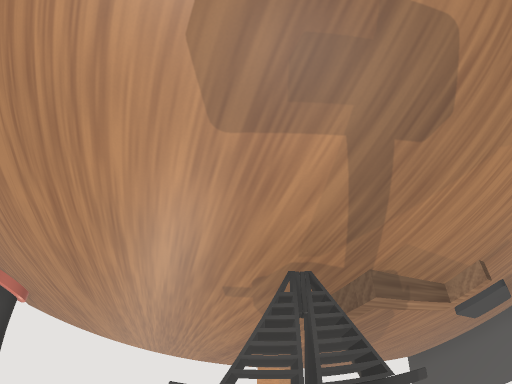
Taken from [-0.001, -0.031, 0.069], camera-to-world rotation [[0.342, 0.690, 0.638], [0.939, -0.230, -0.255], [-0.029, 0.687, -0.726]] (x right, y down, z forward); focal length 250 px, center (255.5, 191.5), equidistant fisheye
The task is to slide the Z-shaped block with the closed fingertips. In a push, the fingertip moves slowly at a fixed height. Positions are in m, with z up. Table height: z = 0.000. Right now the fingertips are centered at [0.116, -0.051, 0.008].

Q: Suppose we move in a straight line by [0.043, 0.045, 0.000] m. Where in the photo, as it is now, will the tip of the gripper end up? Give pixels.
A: [378, 288]

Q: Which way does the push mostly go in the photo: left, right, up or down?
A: right

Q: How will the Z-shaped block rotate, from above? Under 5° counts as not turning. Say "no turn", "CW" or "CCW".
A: no turn

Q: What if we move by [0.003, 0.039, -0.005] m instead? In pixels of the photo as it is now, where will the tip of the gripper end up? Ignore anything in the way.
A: [369, 254]
